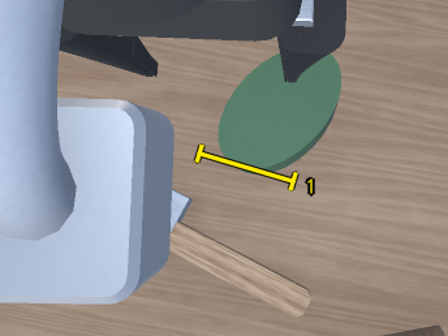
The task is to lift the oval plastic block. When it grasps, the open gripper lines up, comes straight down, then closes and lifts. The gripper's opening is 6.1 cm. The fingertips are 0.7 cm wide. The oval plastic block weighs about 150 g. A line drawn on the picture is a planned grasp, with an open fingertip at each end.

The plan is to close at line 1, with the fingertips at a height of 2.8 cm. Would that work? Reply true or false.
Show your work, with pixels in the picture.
Open fingertips: (199, 153) and (293, 181)
Way in: clear.
The fingers overlap it by 1.2 cm from their tips.
They only catch its edge, so the first finger pushes it aside.
Answer: false
